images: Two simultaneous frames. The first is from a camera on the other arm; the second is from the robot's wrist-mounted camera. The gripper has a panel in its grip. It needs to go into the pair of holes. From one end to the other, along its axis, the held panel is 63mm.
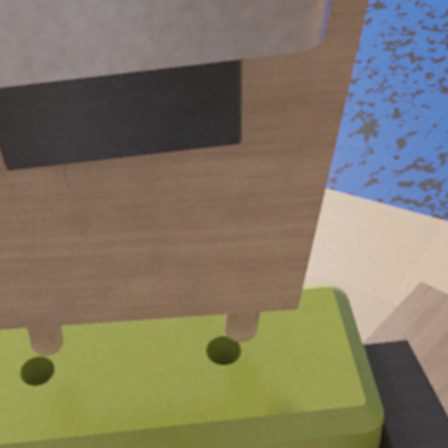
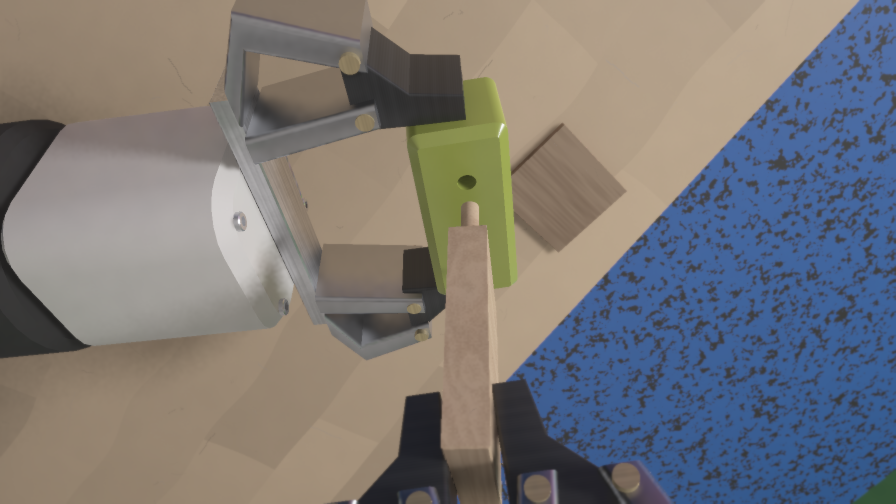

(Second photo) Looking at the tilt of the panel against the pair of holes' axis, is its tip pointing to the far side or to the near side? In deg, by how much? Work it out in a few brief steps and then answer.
If it were straight, the panel would be seen about 45° from end-on
It's seen about 50° from end-on
Its tail end leans 50 - 45 = 5° to the far side, so its tip points to the near side
Answer: near side, 5°

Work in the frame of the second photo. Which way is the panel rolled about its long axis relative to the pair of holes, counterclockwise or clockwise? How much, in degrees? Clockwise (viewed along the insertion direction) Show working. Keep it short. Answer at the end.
Across its tip, its midline runs from [466, 239] to [482, 238]
Matched to the pair of holes, that would run from [466, 239] to [482, 238]
So it's rolled about 0°
Answer: 0°

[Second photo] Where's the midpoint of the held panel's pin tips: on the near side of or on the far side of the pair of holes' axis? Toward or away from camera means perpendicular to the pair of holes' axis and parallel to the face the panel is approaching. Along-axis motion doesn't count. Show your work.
The second photo: tip at [474, 239], pair of holes at [471, 219]
The first photo: tip at [144, 336], pair of holes at [130, 360]
Let g be the gap along the axis, d the offset away from the second photo's camera, and s the offset to the right in the second photo
s ≈ -0.1 mm
In the second photo it looks 5.2 mm out along the axis: 0.69 g + 0.73 d = 5.2
In the first photo it looks 2.4 mm across the axis (right is positive): 1.0 d + 0.07 s = 2.4
Solving: g = 5.0 mm, d = 2.4 mm
Answer: far side

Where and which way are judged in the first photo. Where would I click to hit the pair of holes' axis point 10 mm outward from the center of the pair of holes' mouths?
[122, 315]

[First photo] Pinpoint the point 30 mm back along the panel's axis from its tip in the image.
[140, 193]

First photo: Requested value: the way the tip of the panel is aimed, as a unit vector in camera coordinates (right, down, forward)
[0.02, 0.65, 0.76]

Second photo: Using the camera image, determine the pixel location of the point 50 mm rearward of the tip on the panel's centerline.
[474, 419]

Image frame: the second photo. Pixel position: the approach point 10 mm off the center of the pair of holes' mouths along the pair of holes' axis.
[476, 246]

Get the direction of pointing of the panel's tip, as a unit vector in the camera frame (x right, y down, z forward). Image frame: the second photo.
[0.03, -0.78, 0.63]

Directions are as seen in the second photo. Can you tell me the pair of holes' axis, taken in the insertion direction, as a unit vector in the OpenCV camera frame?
[-0.09, -0.72, 0.69]

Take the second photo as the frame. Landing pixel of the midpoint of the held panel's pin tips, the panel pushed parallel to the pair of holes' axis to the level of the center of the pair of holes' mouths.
[472, 226]

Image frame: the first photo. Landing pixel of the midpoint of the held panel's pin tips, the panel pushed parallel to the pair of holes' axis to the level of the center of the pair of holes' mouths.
[147, 359]

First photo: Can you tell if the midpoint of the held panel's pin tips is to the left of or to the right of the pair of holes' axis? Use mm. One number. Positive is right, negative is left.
+2.4

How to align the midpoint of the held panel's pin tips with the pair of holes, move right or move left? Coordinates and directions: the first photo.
left

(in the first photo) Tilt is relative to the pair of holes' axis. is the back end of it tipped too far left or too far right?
right

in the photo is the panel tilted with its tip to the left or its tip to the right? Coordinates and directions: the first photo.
left

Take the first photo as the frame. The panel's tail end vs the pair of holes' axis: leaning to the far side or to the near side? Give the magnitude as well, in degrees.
near side, 7°

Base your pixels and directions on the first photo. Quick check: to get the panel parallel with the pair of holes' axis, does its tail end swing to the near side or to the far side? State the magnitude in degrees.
far side, 7°
